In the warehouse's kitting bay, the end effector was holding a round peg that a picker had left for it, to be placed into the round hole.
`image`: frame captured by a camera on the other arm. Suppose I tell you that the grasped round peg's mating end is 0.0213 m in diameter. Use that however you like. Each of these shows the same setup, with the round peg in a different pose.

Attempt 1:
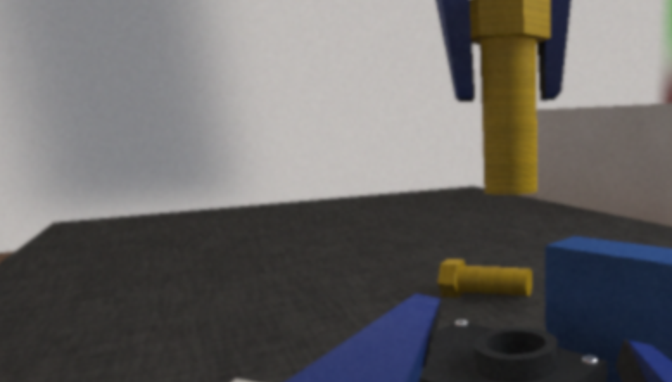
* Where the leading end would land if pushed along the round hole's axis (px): [514, 340]
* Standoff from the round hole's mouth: 64 mm

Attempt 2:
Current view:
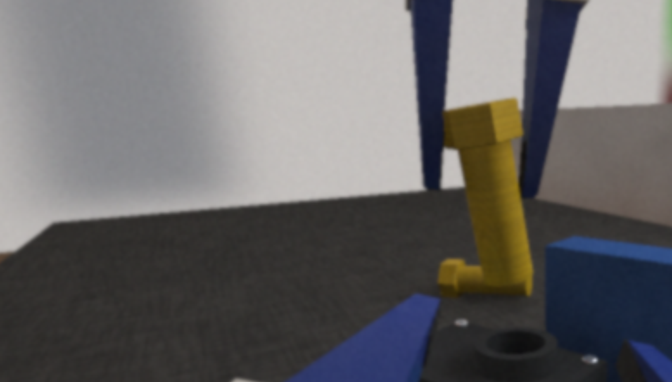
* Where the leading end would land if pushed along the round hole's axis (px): [509, 338]
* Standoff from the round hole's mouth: 28 mm

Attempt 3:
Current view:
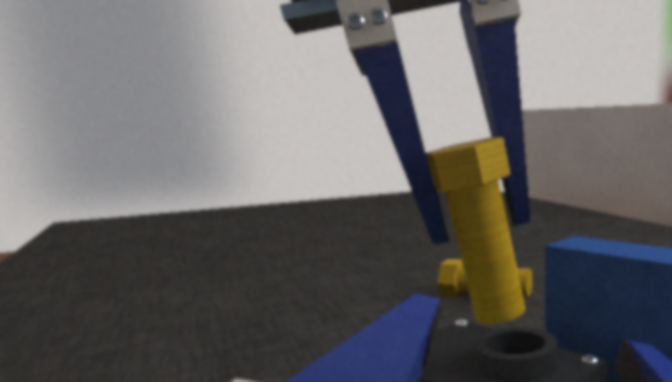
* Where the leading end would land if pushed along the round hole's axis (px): [501, 343]
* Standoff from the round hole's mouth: 14 mm

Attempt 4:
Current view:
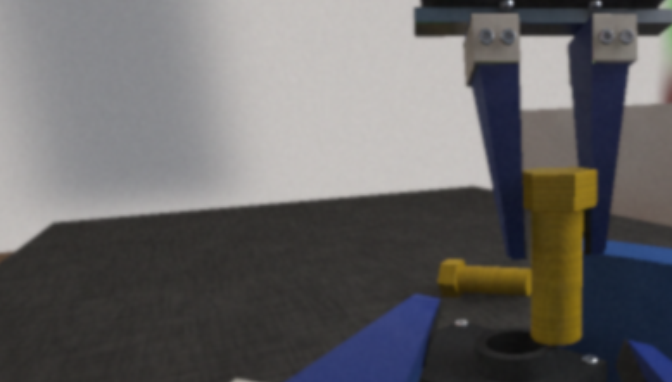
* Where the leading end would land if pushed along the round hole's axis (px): [556, 339]
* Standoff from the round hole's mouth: 2 mm

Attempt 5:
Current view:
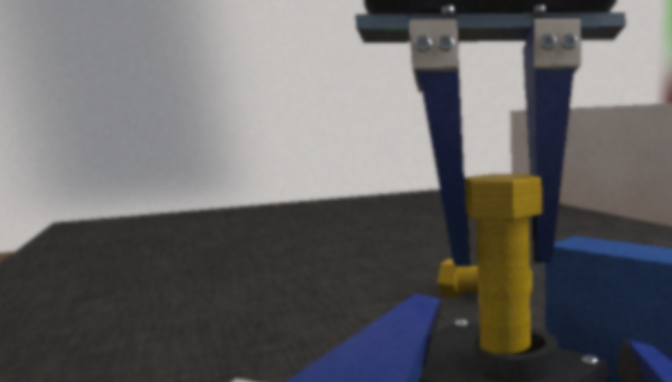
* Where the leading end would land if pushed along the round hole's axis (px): [505, 344]
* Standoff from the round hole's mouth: 0 mm

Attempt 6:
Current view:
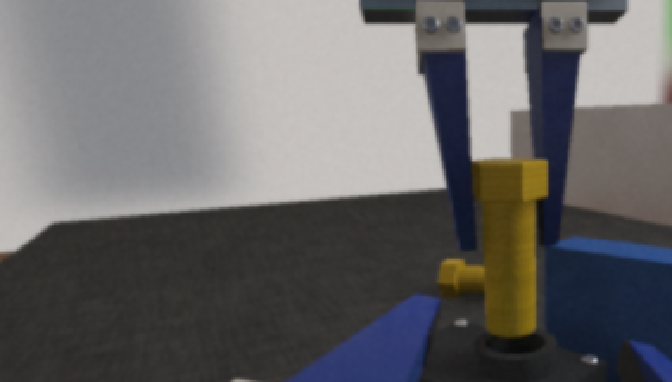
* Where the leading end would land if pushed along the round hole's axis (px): [511, 341]
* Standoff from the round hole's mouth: 6 mm

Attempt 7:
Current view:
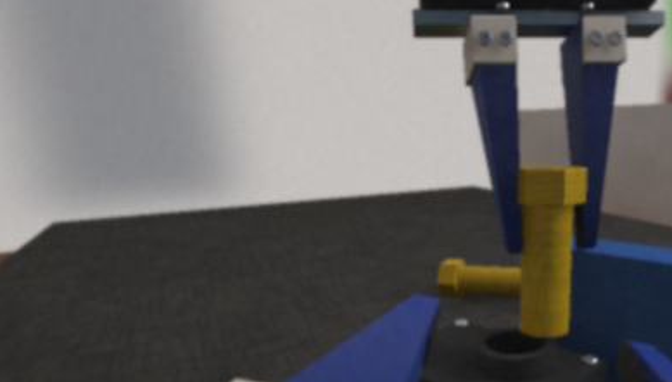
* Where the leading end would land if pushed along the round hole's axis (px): [544, 334]
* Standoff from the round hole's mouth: 3 mm

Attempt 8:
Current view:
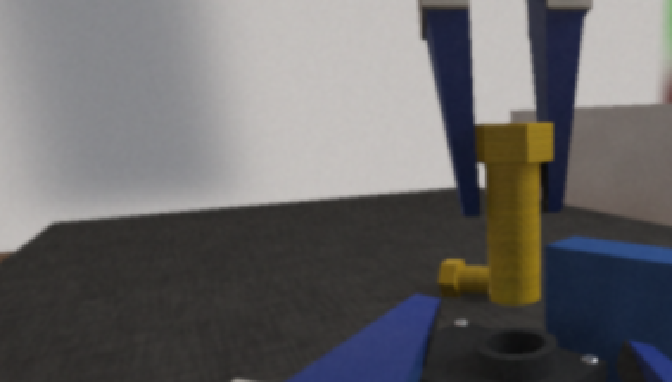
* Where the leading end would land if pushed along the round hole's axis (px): [515, 342]
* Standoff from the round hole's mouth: 20 mm
